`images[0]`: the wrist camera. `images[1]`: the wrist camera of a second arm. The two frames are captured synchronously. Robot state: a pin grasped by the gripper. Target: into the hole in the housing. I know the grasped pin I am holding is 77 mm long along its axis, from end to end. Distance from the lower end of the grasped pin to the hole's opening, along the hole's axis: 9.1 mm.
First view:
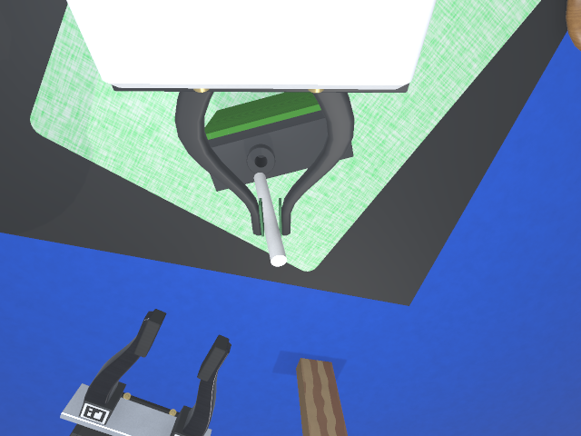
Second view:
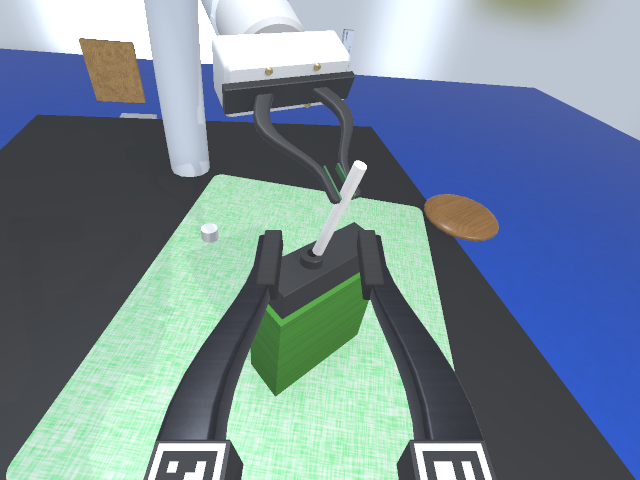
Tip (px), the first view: [259, 177]
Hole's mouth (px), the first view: [260, 161]
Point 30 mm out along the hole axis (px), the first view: [260, 177]
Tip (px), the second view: [317, 251]
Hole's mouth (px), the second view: [312, 252]
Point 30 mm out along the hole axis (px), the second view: [317, 221]
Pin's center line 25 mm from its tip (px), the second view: [329, 228]
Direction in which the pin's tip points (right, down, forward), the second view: [-0.31, 0.64, 0.70]
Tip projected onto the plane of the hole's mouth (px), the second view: [316, 260]
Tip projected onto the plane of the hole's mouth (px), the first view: [259, 172]

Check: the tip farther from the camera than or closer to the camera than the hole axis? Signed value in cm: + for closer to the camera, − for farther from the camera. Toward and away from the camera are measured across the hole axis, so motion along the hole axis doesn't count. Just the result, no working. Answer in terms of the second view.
0.74

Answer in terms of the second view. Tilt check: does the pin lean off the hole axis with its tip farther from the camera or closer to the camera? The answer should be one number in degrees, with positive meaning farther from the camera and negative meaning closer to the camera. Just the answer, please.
5.5

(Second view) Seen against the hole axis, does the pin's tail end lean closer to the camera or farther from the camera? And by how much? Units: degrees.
5.5° closer

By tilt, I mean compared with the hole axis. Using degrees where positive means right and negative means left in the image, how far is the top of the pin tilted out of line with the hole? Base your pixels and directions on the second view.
11.8°

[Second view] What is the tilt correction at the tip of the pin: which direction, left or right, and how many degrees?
Right, 11.8°

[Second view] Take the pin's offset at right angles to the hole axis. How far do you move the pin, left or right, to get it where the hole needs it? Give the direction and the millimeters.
3.5 mm left

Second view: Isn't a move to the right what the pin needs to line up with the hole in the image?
No

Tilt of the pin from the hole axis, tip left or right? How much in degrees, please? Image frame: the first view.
7.6° left
